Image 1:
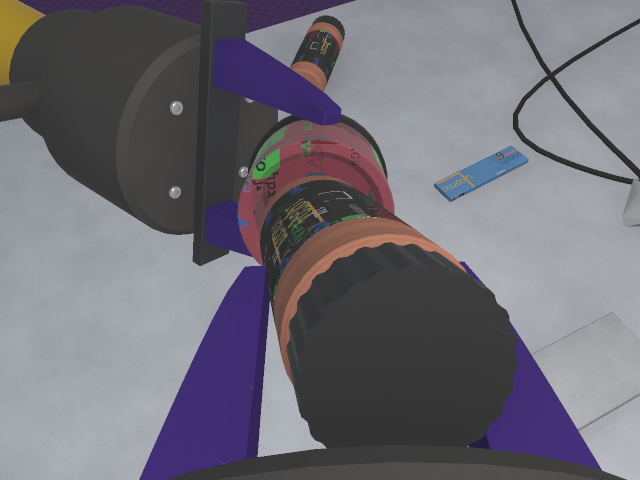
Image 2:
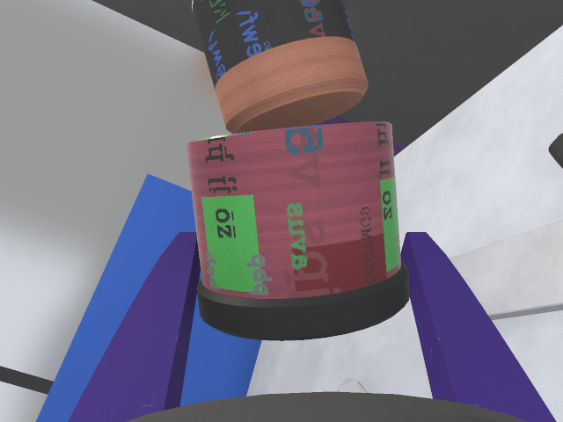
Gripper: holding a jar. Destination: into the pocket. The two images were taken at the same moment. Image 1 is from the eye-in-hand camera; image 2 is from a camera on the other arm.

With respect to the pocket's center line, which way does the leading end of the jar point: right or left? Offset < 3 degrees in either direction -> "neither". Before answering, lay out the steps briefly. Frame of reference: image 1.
Leading end at (316, 232)
50 mm back along its center line: (352, 287)
If it were straight, that would be at (313, 322)
The difference has a component of 37.4 px right
At about 4.65 px/mm, that's 37.4 / 4.65 = 8.0 mm
Its rear end leans asin(8.0 / 50) = 9° that way, so its leading end points left
Final answer: Left
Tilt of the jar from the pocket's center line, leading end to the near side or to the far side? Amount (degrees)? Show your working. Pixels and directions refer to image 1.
Leading end at (316, 232)
50 mm back along its center line: (352, 287)
If it were straight, that would be at (313, 322)
The difference has a component of 33.4 px to the near side
At about 4.02 px/mm, that's 33.4 / 4.02 = 8.3 mm
Its rear end leans asin(8.3 / 50) = 10° that way, so its leading end points to the far side
Final answer: 10 degrees to the far side
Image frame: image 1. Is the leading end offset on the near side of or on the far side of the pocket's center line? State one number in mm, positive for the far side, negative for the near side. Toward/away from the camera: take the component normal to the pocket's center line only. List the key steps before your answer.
Image 1: leading end at (316, 232), pocket at (316, 218)
Image 2: leading end at (299, 117), pocket at (288, 133)
Let g be the gap along the axis, d the offset away from image 1's camera, and s the offset to the right in image 1
s ≈ 0.3 mm
In image 1 it looks 4.3 mm out along the axis: 0.37 g + 0.93 d = 4.3
In image 2 it looks 3.7 mm out along the axis: 1.0 g - 0.01 d - 0.05 s = 3.7
Solving: g = 3.7 mm, d = 3.1 mm
Final answer: +3.1
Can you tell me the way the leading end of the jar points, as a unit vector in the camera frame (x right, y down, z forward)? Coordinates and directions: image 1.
[-0.16, -0.25, 0.96]
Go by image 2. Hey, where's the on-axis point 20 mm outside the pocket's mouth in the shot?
(280, 48)
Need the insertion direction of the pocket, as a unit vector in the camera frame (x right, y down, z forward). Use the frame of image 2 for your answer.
[0.09, 0.99, 0.11]
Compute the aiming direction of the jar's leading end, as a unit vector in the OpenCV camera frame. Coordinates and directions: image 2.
[0.27, 0.96, -0.03]
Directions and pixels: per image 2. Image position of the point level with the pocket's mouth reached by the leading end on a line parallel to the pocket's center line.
(300, 132)
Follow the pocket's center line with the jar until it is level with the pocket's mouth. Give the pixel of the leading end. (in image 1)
(316, 227)
